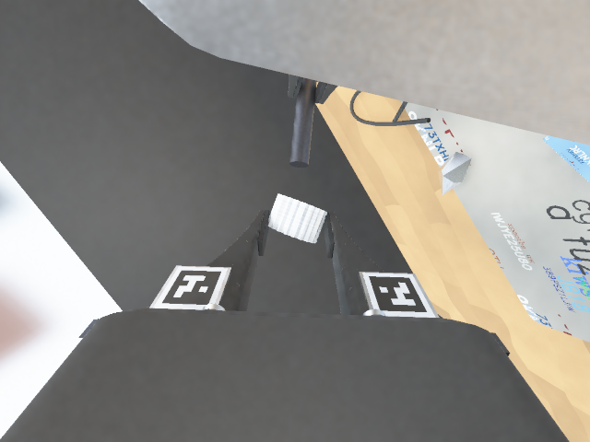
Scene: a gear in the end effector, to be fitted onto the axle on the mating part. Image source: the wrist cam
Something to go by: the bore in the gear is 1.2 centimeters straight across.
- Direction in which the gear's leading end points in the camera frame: [0.35, -0.93, -0.04]
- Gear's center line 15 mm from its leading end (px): (291, 232)
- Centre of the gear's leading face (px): (302, 203)
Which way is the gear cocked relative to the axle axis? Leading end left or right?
Right
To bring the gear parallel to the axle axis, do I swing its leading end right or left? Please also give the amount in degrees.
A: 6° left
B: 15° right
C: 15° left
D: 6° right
C
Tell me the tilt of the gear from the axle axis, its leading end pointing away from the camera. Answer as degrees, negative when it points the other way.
-8
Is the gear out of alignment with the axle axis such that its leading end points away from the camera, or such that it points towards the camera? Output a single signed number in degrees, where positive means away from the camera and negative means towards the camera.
-8
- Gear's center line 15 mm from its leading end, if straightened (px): (299, 234)
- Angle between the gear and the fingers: 62°
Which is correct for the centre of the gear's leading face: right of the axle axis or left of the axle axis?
Right
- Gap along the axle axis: 18.8 mm
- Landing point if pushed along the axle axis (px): (306, 165)
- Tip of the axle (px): (298, 164)
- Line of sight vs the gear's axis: 88°
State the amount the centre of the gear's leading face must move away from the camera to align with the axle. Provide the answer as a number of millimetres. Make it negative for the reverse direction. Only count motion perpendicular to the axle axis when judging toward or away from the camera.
0.4
